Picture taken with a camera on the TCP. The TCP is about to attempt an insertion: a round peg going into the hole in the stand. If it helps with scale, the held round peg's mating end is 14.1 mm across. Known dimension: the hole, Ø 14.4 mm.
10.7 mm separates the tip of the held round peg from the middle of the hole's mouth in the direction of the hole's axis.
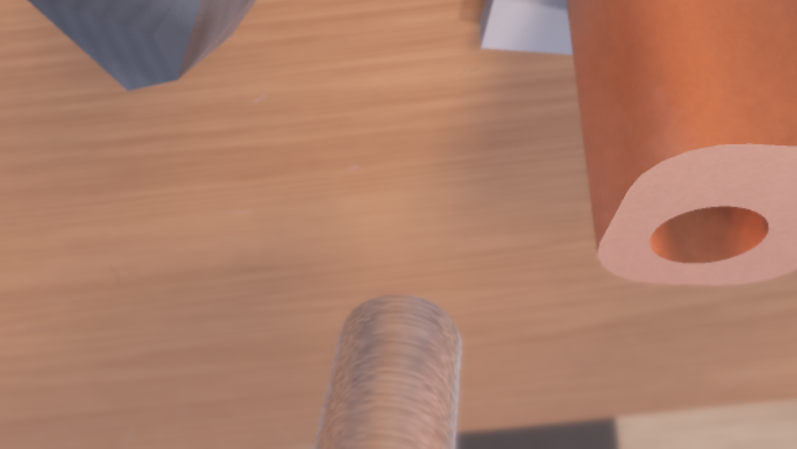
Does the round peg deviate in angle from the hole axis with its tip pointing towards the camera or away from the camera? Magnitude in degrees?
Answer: Away, 27°
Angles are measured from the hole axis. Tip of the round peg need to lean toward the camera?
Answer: Yes
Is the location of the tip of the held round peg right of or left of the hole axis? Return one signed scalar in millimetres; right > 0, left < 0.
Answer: -38
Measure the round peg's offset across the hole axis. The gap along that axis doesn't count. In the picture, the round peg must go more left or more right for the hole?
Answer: More right
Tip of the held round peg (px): (400, 343)
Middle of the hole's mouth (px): (708, 236)
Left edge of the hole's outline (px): (649, 241)
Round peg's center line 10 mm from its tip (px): (391, 405)
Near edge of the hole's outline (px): (713, 206)
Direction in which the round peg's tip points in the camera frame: [0.00, -0.44, 0.90]
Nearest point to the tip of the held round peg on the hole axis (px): (725, 318)
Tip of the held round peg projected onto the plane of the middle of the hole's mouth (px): (400, 260)
